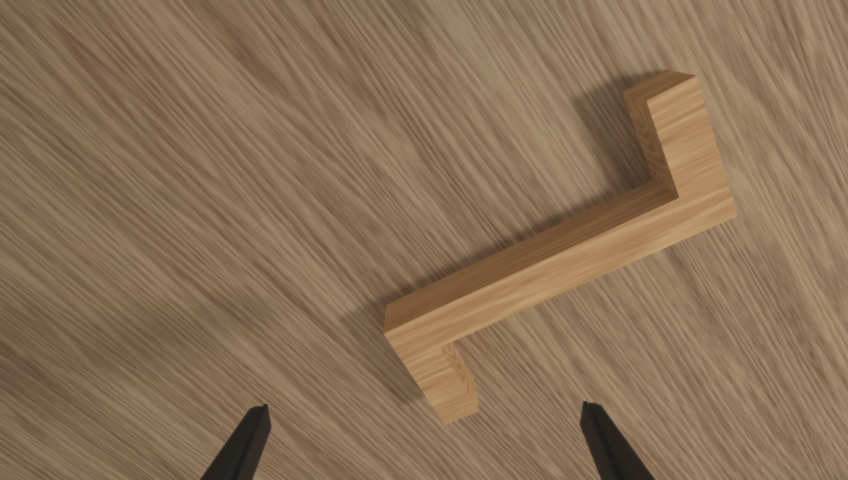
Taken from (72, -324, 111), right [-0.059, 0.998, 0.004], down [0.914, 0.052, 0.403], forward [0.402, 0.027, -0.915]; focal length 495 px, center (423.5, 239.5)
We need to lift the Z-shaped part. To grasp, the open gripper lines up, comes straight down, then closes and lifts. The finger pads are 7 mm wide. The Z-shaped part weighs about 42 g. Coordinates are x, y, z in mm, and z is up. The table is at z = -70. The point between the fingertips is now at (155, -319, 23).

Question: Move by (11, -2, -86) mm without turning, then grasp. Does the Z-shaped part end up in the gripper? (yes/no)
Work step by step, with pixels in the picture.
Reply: Open fingertips: (328, 280) and (508, 278)
Their height above the table: 7 mm
Way in: a finger hits the Z-shaped part at (516, 288).
Answer: no
